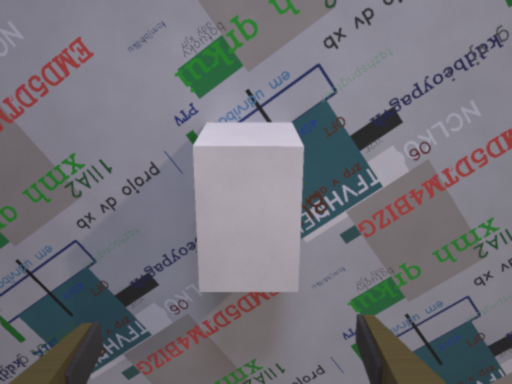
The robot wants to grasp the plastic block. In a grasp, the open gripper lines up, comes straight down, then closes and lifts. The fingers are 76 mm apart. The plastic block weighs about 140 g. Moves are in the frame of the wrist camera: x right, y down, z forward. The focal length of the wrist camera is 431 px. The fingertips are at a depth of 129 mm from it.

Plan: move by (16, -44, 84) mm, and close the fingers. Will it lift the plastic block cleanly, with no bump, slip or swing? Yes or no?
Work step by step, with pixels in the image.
Open fingertips: (194, 188) and (348, 183)
Their height above the table: 20 mm
Way in: clear.
The fingers overlap it by 35 mm from their tips.
Width at the pads: 44 mm
Once gripped, the pads press on it head-on.
Weight: about 140 g
Center of mass: (249, 201), 5 mm horizontally from the middle of where it's gripped
The pads can hold that.
Answer: Yes

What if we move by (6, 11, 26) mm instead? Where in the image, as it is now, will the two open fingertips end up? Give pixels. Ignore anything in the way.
(145, 341) and (356, 335)

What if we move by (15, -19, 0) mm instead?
(152, 271) and (406, 264)

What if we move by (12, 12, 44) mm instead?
(171, 326) and (360, 321)

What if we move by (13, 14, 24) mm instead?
(163, 352) and (377, 346)
